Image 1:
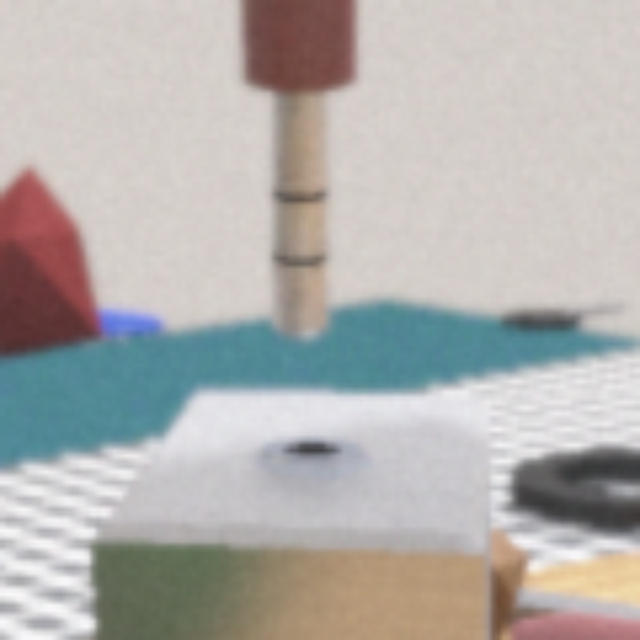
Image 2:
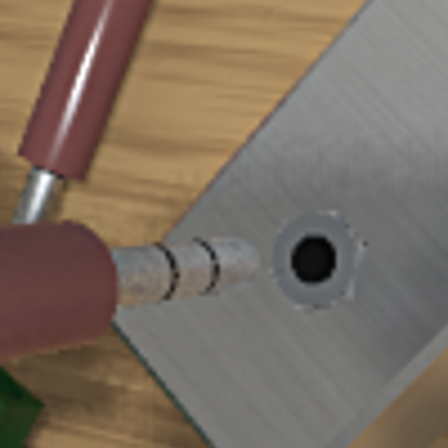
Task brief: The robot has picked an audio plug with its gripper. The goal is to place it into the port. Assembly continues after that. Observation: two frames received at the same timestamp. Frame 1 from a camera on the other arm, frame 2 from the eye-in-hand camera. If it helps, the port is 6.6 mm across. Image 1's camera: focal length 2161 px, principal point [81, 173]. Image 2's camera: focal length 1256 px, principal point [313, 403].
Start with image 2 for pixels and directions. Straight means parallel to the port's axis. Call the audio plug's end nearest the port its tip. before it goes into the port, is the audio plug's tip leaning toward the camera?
yes
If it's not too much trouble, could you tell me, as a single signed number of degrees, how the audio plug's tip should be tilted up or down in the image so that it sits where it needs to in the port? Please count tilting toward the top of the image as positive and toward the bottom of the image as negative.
-10°
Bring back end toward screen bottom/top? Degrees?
Toward screen top, 10°
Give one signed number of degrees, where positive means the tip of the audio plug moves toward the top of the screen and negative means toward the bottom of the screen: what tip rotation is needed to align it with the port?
-10
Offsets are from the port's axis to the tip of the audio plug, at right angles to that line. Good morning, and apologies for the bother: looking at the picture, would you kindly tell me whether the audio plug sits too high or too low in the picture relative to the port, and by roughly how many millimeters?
Too low, by 2.0 mm
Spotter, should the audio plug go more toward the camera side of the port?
Yes
